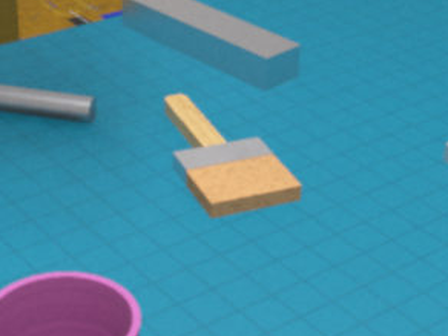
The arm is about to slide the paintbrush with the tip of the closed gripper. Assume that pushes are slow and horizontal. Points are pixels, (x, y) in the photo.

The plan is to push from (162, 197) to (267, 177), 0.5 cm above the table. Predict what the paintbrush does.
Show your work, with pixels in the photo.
In the photo, it goes mostly right.
The center of mass is at (221, 159).
The push's line passes below the center of mass.
Pushing right, below the center of mass, turns it counterclockwise.
Answer: It slides, and turns counterclockwise by about 35° (seen from above).
